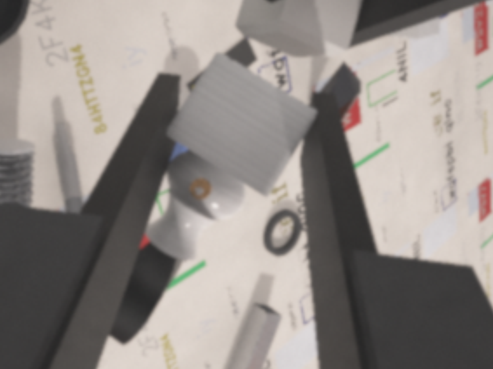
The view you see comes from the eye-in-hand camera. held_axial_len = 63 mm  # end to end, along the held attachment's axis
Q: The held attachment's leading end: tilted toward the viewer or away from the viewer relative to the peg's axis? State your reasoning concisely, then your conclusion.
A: If it were straight, the held attachment would be seen about 83° from end-on
It's seen about 81° from end-on
Its rear end leans 83 - 81 = 2° toward the viewer, so its leading end points away from the viewer
Answer: Away
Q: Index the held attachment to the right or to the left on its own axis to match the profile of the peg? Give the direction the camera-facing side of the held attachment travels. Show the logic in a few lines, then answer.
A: Across its leading end, its midline runs from (218,61) to (311,117)
Matched to the peg, that would run from (224,59) to (301,115)
So it's rolled about 32° to the left
Answer: Right
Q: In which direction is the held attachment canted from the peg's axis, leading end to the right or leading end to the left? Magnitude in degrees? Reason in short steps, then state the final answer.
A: Leading end at (264,89)
50 mm back along its center line: (152,272)
If it were straight, that would be at (204,295)
The difference has a component of 56.4 px to the left
At about 4.33 px/mm, that's 56.4 / 4.33 = 13.0 mm
Its rear end leans asin(13.0 / 50) = 15° that way, so its leading end points to the right
Answer: 15° right
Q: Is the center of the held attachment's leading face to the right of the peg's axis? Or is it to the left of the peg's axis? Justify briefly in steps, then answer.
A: Leading end at (264,89), peg at (286,45)
Gap along the axis ≈ 12.0 mm
Pushed straight on, it lands at (278,42)
Its miss has a component of 9.2 px to the left
Scale that way ≈ 4.11 px/mm
Offset = 9.2 / 4.11 = 2.2 mm
Answer: Left
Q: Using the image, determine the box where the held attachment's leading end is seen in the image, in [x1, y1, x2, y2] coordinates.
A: [215, 49, 319, 122]
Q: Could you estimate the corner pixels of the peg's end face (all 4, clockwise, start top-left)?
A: (242,35), (279,31), (333,56), (293,57)
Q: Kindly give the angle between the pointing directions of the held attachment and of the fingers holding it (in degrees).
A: 62
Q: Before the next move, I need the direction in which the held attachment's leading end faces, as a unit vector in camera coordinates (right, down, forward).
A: [0.53, -0.84, 0.11]
